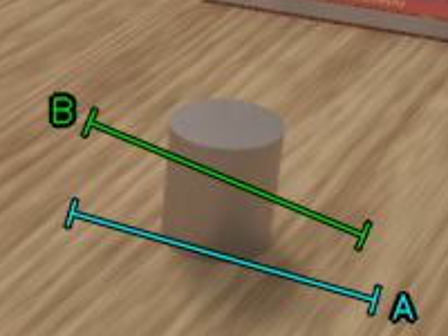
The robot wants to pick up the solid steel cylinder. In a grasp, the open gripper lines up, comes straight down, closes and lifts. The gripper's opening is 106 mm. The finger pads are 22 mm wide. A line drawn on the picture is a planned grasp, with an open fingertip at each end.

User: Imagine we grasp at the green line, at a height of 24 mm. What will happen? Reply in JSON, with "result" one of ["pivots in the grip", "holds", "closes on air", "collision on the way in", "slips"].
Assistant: {"result": "holds"}
